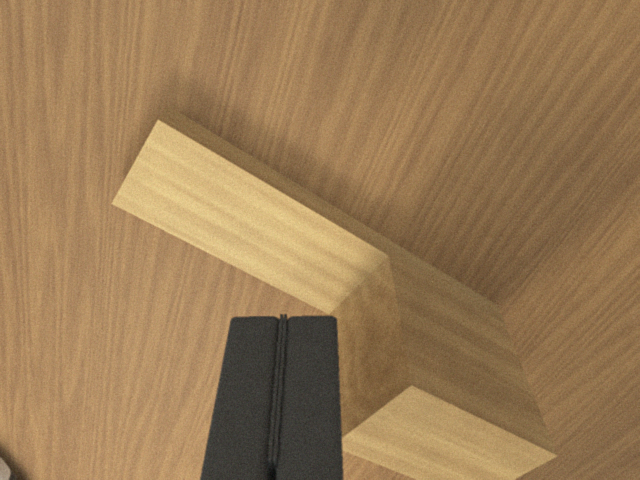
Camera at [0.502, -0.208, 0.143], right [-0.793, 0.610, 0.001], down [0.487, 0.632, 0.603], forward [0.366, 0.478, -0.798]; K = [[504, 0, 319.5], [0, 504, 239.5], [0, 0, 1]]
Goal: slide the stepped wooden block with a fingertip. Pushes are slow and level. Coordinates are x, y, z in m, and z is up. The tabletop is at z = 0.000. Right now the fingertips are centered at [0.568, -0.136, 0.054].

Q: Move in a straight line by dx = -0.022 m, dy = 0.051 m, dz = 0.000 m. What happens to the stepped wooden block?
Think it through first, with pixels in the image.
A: The push goes from [285, 333] to [456, 398].
In the image, it goes mostly right.
The center of mass is at [395, 337]. Projected to the push's height, it's at [406, 408].
The push's line passes above the center of mass.
Pushing right, above the center of mass, turns it clockwise.
Answer: It slides, and turns clockwise by about 25° (seen from above).

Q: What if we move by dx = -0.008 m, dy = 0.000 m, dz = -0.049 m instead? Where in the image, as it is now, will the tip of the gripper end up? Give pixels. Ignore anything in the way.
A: [311, 211]

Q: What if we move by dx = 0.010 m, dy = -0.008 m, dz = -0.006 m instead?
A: [239, 315]

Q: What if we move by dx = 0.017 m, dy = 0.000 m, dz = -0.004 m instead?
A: [237, 349]

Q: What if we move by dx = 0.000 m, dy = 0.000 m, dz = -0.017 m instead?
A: [288, 289]

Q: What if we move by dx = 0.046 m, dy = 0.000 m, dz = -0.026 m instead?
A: [182, 334]

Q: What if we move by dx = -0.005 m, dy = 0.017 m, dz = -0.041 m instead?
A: [335, 264]

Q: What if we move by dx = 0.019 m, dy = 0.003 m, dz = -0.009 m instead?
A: [241, 343]
